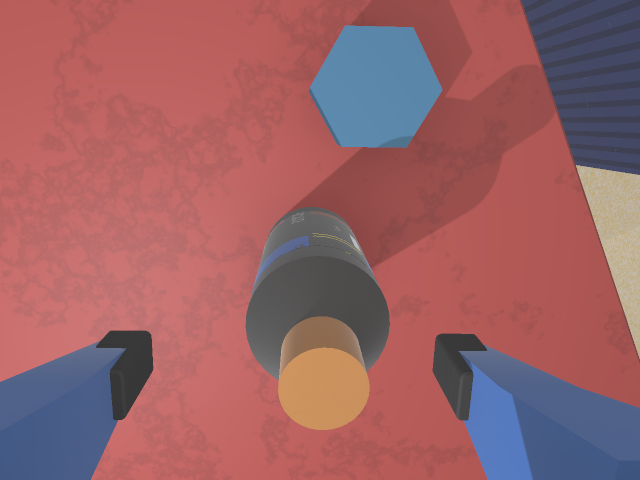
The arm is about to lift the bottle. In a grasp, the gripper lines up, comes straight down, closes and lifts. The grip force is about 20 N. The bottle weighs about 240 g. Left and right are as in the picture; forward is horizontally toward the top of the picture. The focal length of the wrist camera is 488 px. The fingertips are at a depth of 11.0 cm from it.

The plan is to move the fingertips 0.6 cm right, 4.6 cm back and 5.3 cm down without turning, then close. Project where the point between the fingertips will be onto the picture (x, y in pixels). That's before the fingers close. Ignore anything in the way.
(314, 401)

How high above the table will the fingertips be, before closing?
14.1 cm

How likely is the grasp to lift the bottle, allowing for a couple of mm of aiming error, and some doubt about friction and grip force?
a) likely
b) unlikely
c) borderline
b

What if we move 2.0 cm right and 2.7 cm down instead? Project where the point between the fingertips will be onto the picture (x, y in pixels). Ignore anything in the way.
(368, 305)

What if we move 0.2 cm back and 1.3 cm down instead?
(295, 335)

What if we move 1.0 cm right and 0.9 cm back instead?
(340, 386)

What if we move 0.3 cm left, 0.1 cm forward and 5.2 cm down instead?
(288, 277)
